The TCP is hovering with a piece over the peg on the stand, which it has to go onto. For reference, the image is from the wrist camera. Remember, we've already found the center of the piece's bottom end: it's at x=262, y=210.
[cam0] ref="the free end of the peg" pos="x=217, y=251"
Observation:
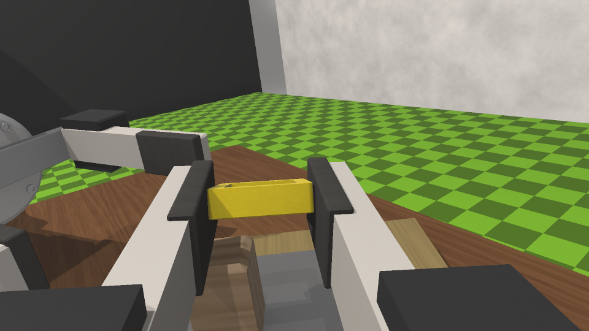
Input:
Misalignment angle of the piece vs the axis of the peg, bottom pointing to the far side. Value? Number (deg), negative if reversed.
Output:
-18
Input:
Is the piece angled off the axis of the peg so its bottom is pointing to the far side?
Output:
no
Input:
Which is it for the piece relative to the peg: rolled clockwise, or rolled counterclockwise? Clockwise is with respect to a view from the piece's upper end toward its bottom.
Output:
counterclockwise
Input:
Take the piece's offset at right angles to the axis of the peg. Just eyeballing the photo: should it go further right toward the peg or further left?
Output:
It should go further left.
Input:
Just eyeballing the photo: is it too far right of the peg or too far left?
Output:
It's too far right.
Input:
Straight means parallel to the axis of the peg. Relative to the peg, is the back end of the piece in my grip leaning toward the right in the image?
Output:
Yes
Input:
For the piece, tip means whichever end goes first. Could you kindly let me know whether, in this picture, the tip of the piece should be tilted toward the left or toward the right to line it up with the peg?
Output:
The tip should be tilted toward the right.
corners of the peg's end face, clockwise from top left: x=198, y=240, x=245, y=235, x=239, y=263, x=186, y=268
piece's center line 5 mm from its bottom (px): x=261, y=193
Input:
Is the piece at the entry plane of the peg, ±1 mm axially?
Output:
no
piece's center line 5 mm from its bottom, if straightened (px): x=260, y=194
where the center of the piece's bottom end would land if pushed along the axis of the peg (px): x=268, y=243
